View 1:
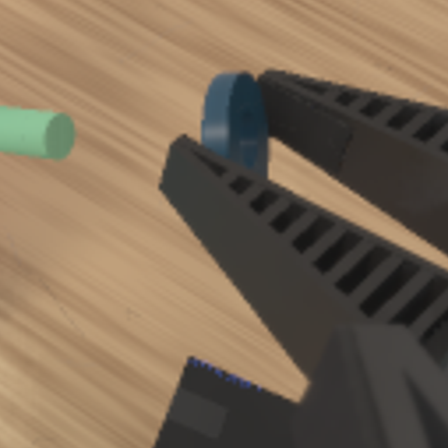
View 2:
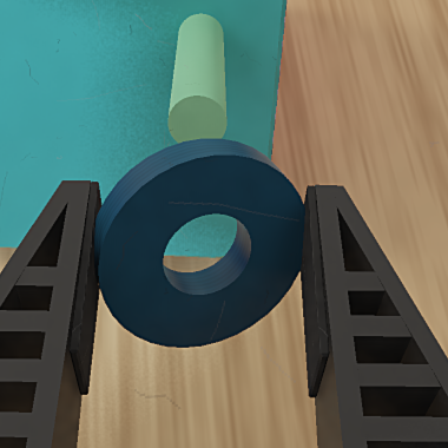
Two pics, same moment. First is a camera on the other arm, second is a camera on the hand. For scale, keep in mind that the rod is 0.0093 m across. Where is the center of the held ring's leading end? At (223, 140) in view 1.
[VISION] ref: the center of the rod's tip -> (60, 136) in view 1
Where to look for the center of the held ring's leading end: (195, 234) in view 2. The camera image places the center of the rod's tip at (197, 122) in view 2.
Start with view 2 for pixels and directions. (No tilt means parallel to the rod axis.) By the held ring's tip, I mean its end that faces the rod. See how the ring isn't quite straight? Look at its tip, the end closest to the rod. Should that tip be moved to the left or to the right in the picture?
Right
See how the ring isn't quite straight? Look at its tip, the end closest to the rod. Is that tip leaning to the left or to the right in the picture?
Left
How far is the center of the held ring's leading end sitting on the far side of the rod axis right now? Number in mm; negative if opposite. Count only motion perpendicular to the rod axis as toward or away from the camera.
-3.4
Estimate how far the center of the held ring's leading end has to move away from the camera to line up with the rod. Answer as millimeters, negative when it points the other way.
3.4
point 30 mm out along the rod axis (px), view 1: (185, 153)
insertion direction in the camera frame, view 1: [-0.65, -0.10, 0.75]
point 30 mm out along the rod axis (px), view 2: (193, 220)
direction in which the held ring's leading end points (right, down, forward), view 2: [-0.33, -0.36, 0.87]
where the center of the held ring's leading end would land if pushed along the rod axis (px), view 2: (200, 103)
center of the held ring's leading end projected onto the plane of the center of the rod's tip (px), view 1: (57, 120)
